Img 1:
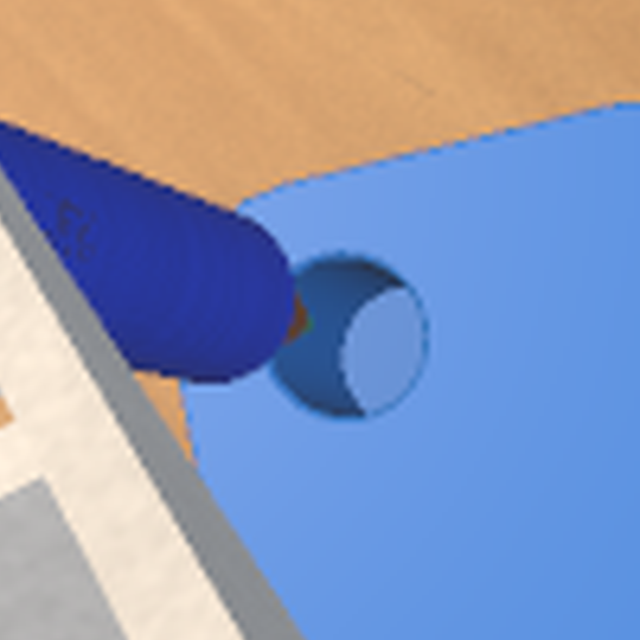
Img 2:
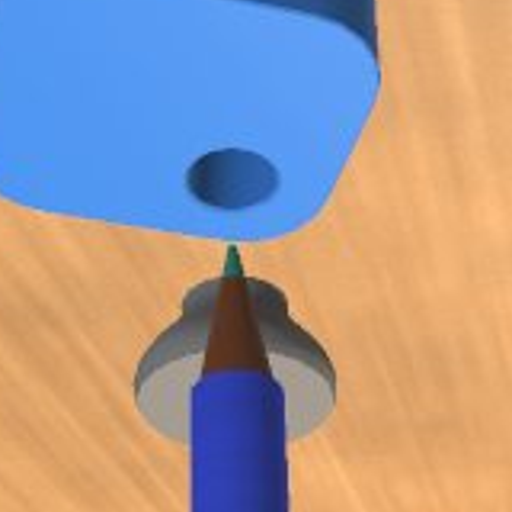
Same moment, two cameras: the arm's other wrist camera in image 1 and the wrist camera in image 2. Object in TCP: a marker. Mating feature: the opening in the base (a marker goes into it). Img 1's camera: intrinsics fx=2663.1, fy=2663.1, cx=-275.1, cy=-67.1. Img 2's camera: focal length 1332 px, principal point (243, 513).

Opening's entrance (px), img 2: (232, 182)
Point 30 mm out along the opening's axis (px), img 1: (237, 302)
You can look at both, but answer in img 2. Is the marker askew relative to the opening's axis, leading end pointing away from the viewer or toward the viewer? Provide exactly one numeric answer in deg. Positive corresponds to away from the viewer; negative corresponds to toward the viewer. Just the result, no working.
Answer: -1
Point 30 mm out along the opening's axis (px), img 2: (232, 362)
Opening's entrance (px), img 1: (343, 336)
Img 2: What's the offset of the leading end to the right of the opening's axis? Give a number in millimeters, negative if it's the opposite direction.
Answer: 0.0
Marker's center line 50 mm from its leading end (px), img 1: (71, 254)
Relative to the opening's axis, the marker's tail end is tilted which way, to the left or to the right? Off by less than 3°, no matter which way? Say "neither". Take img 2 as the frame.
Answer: neither
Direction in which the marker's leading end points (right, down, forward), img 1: [0.48, 0.21, 0.85]
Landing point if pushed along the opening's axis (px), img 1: (342, 336)
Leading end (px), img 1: (305, 324)
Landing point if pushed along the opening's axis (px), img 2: (232, 182)
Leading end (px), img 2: (232, 247)
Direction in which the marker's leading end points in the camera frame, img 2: [-0.03, -0.90, 0.43]
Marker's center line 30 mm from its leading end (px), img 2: (238, 439)
